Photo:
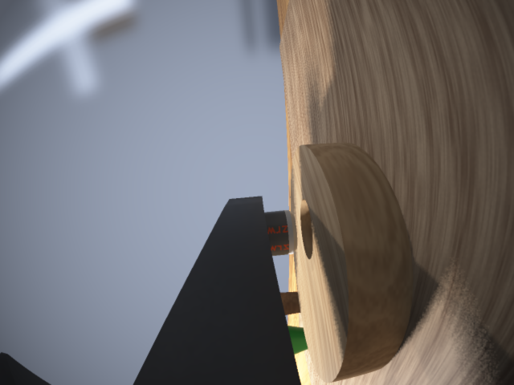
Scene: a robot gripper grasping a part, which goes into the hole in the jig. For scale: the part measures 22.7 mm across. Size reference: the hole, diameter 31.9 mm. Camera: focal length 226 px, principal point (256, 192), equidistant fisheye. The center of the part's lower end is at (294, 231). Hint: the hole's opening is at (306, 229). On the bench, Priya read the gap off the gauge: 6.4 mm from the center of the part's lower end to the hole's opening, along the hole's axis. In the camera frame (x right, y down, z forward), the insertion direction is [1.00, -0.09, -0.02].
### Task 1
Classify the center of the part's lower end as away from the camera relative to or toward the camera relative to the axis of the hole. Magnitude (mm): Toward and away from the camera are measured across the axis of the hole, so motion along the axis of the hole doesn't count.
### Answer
Can't tell exactly from this view: somewhere between 12.0 mm toward and 1.0 mm away. I'd look again from closer, or from another side.

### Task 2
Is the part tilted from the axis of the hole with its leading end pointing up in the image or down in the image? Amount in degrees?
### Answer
0°

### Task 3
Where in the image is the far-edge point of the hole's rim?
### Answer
(301, 229)

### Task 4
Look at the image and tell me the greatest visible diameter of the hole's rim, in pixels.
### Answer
61 px

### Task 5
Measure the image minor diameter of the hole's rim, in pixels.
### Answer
11 px

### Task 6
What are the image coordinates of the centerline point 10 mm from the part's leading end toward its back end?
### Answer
(274, 233)

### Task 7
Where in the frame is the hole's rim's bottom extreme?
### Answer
(308, 259)

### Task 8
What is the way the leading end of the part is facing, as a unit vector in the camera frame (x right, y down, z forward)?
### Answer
[1.00, -0.09, -0.02]

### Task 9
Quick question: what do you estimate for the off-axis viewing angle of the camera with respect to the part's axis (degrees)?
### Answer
83°

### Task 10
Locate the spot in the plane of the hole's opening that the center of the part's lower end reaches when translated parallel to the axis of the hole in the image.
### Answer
(306, 230)

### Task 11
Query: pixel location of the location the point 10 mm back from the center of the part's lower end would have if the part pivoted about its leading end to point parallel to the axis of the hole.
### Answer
(274, 233)

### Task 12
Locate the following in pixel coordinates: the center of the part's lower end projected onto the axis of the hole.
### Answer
(293, 230)

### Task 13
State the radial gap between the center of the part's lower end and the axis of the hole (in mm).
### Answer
1.7 mm
